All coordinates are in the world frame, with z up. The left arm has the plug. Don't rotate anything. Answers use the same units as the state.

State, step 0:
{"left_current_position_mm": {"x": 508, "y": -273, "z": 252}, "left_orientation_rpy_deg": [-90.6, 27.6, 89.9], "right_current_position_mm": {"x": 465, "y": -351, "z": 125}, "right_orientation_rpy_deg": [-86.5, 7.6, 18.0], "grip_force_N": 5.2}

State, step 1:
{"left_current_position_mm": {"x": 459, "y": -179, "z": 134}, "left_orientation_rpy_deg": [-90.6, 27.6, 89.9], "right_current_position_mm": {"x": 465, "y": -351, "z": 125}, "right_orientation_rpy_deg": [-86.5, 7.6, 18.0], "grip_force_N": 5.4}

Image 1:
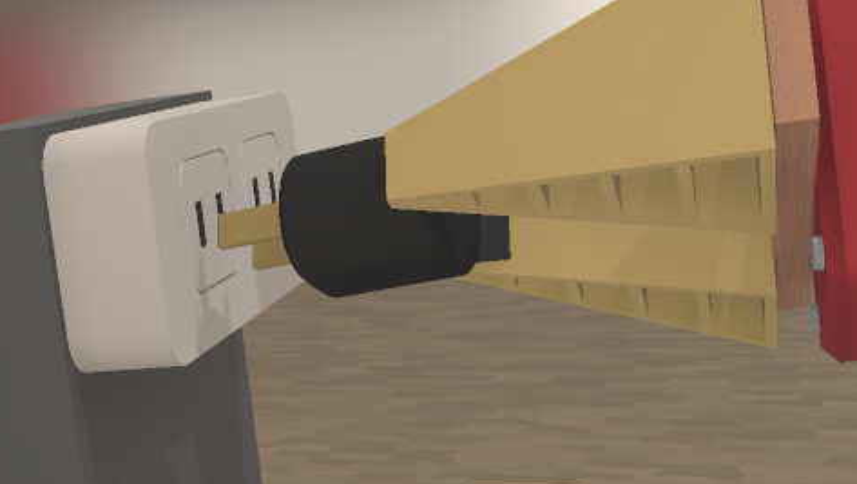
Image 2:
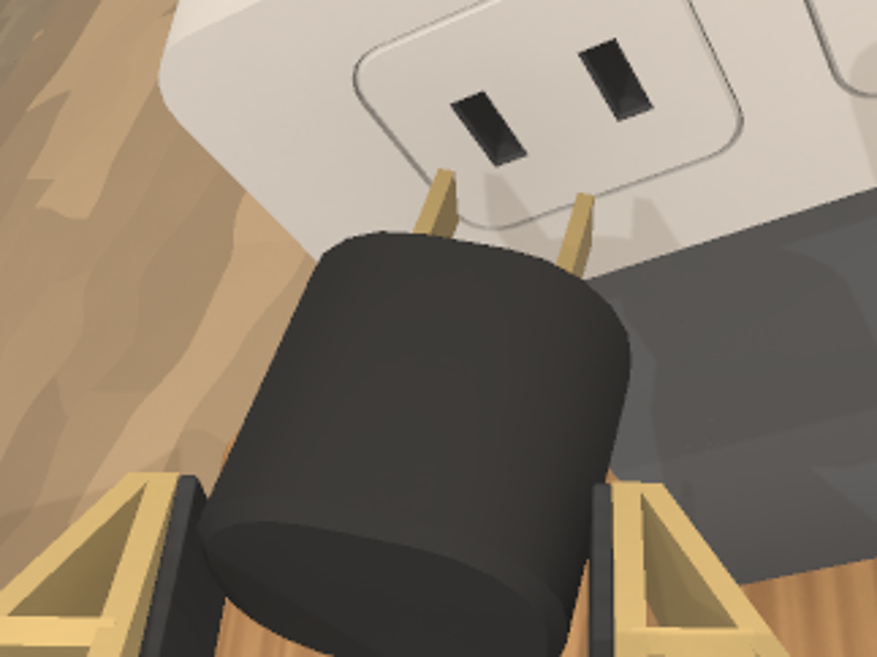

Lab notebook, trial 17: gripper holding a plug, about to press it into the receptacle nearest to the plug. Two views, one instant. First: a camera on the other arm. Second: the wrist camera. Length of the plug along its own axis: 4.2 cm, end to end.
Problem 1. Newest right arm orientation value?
[-86.5, 7.6, 18.0]
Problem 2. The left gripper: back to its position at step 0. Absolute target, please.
{"x": 508, "y": -273, "z": 252}
